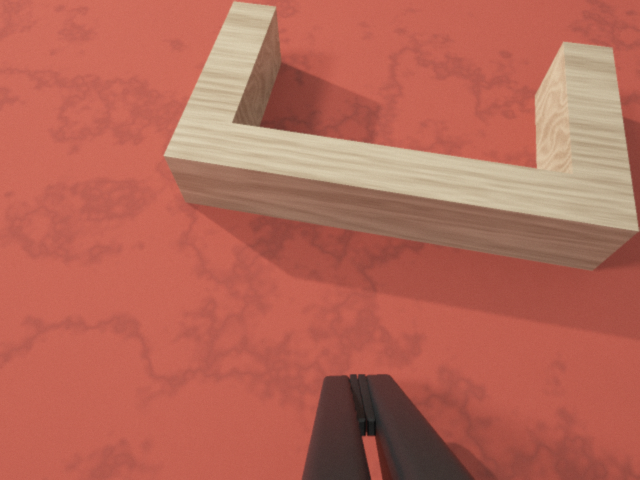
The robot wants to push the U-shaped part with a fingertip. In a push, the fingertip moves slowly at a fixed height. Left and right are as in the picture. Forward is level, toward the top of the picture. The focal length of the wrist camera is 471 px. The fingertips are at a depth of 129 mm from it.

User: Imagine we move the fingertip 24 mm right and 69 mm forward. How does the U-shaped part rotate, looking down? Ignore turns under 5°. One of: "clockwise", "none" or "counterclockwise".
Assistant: counterclockwise

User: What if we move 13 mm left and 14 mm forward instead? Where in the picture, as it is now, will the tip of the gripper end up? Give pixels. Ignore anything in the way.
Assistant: (309, 331)
